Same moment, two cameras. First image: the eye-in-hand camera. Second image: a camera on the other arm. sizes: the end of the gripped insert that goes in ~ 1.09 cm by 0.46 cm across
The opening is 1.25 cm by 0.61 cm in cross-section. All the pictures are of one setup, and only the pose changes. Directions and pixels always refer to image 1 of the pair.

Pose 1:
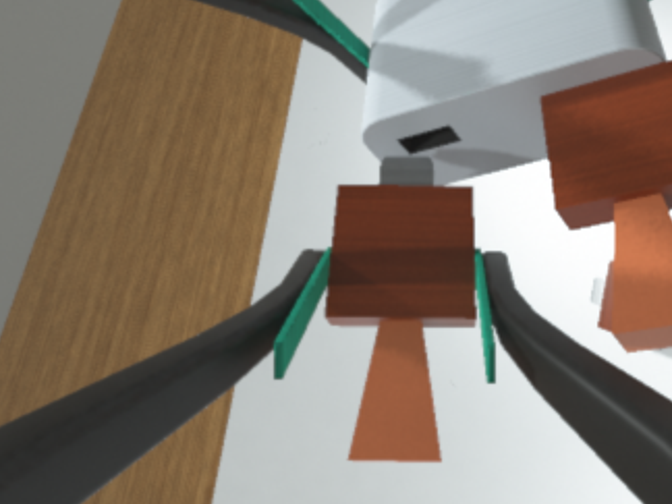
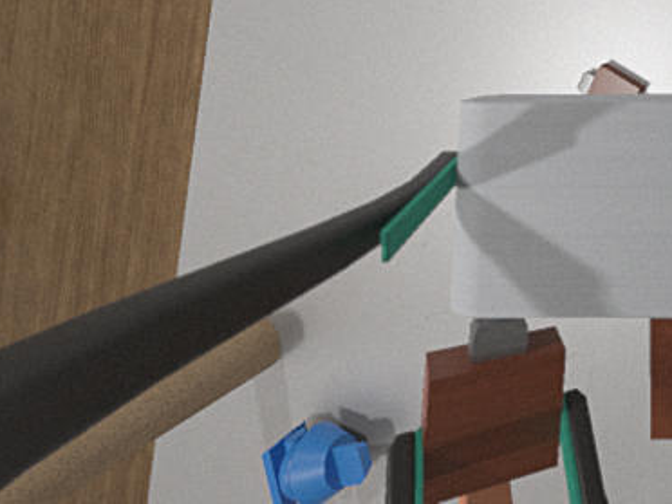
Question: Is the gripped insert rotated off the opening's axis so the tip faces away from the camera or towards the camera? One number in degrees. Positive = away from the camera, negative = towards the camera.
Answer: -10

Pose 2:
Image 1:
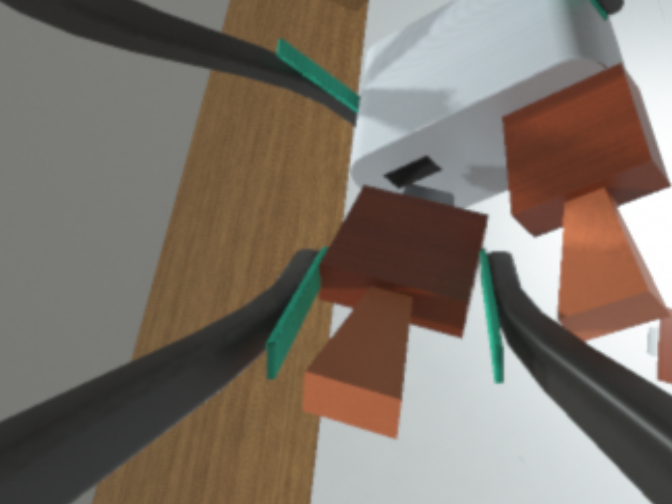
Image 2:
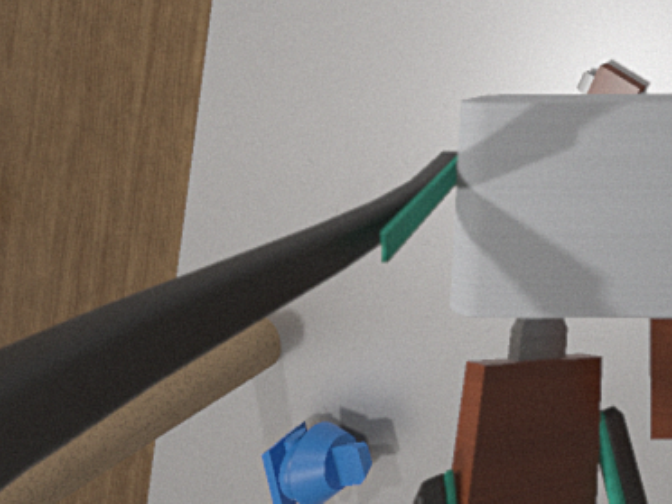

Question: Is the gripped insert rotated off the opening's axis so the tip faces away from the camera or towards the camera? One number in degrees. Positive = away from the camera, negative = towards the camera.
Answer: 16

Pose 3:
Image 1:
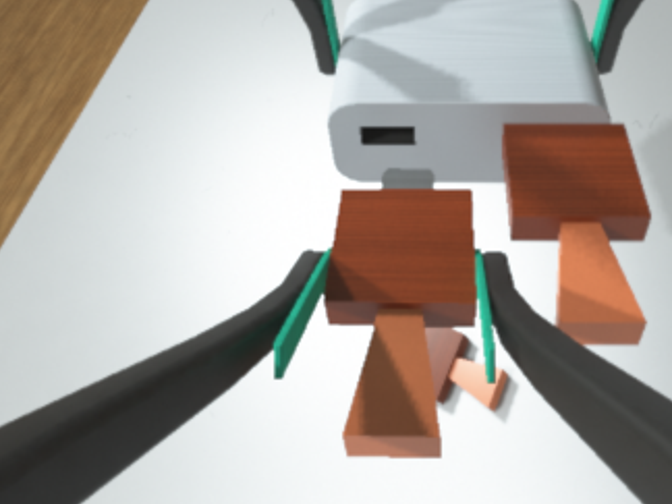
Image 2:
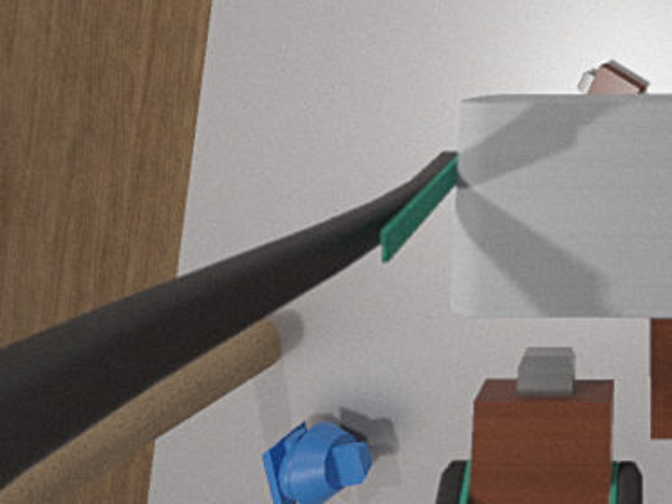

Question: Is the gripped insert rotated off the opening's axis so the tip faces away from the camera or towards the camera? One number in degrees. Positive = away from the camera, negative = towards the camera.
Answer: 1
